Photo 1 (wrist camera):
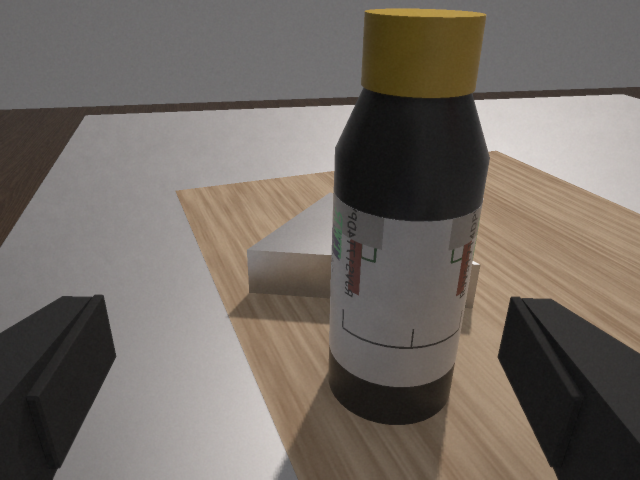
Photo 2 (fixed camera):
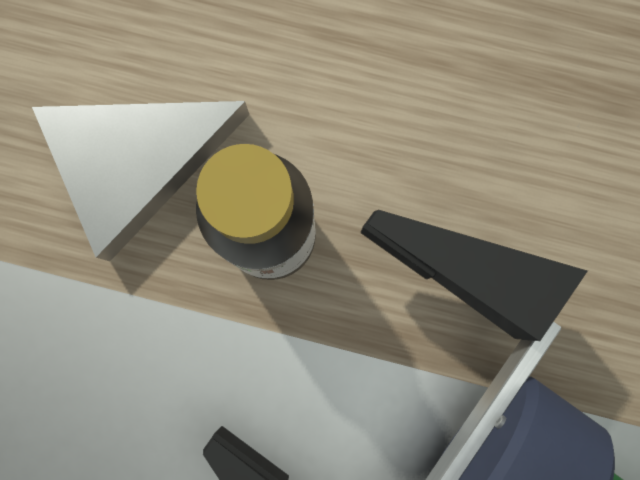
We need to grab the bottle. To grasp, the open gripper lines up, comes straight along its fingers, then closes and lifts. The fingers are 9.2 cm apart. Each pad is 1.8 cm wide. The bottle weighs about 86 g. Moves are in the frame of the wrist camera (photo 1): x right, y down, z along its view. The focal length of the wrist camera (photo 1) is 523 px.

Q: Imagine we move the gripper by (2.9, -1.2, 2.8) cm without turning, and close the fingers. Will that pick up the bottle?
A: Yes

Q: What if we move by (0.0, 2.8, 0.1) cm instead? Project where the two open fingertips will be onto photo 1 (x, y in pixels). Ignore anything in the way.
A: (112, 443) and (501, 443)

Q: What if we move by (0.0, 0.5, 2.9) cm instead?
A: (150, 327) and (468, 328)

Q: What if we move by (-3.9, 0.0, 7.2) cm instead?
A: (84, 294) and (332, 295)
